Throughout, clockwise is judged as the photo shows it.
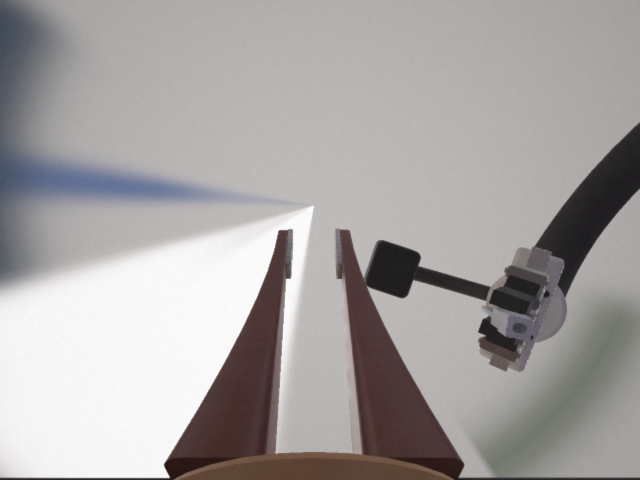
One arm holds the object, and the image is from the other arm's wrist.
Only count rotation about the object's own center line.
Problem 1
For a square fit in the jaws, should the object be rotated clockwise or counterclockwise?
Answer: Clockwise

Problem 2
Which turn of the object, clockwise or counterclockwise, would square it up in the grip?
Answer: Clockwise
